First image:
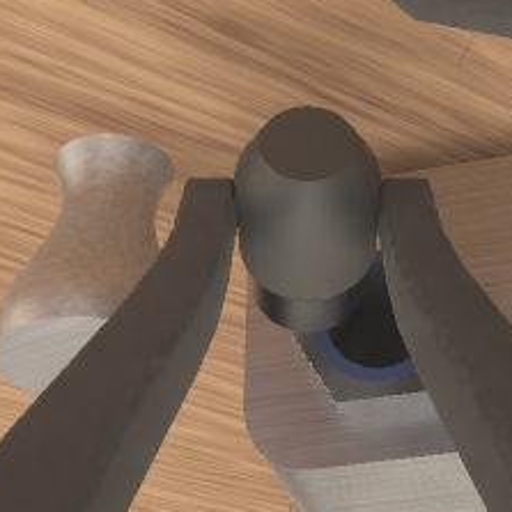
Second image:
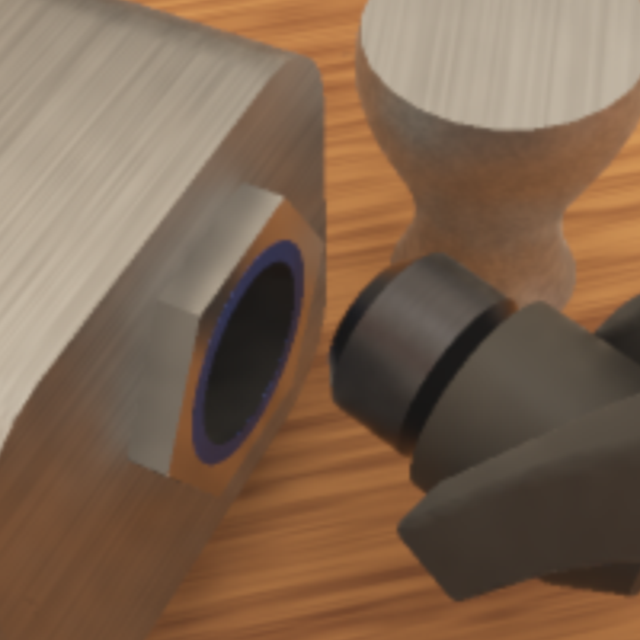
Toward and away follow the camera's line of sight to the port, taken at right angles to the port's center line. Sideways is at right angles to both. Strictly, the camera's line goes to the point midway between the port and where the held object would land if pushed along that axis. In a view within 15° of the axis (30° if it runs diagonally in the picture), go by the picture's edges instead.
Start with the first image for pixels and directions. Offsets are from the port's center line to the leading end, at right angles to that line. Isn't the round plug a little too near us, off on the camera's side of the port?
No
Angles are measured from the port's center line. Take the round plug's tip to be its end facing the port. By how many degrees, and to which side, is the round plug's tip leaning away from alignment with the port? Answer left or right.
15 degrees, left
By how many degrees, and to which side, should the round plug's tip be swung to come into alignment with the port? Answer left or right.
15 degrees, right
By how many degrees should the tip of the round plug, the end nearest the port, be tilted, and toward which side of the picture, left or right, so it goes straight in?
15° to the right
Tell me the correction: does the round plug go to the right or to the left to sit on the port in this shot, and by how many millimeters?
To the right, 9.3 millimeters
